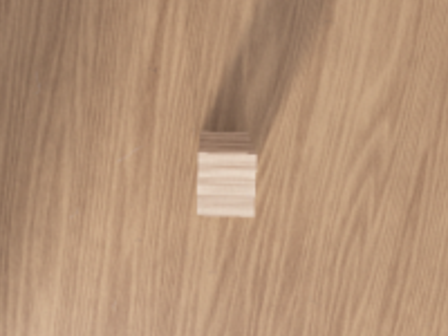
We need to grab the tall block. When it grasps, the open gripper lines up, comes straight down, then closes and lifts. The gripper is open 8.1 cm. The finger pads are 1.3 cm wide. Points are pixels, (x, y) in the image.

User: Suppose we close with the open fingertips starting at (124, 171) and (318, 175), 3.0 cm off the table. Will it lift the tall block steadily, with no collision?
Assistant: Yes
